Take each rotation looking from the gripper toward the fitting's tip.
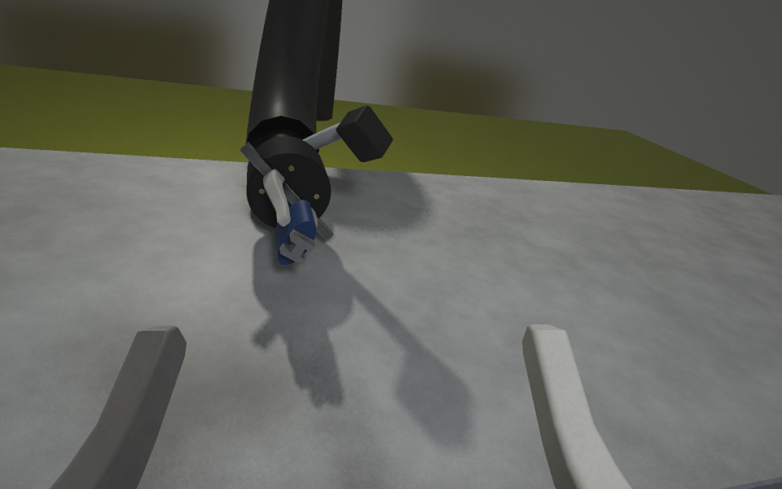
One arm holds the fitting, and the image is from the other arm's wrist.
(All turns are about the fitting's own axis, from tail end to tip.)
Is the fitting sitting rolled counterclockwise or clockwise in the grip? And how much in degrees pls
16.4° clockwise
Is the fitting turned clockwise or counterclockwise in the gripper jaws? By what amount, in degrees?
16.4° clockwise
